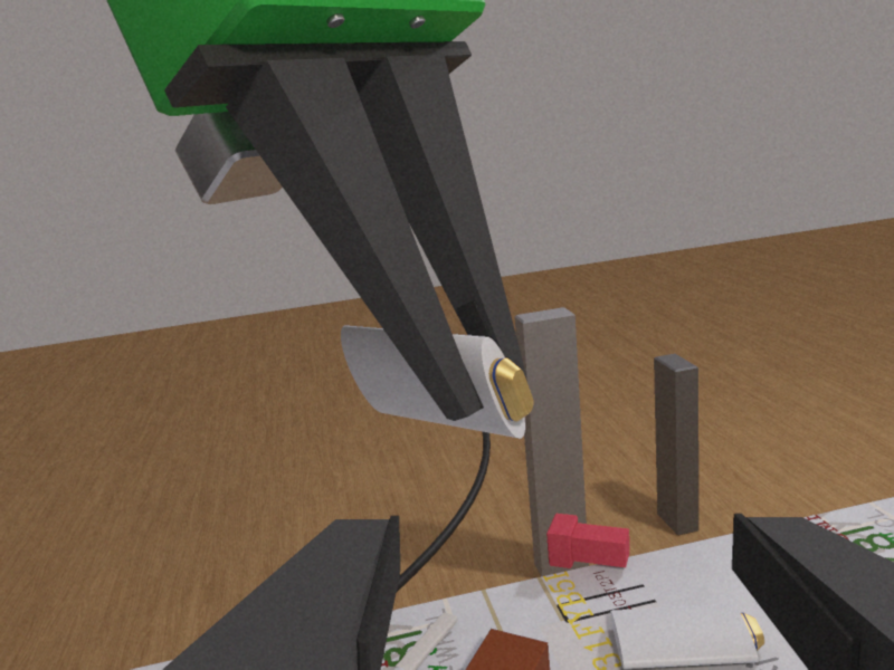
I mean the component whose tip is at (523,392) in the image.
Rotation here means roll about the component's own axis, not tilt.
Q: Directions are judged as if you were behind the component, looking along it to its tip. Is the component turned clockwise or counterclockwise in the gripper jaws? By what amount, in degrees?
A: 19.2° clockwise
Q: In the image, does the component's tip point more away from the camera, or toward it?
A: Toward
